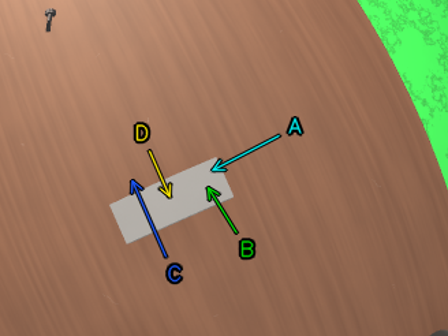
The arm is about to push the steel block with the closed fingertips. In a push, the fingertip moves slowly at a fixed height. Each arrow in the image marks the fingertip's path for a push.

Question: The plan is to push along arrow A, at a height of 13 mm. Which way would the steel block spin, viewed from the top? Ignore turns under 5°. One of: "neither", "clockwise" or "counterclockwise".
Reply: neither
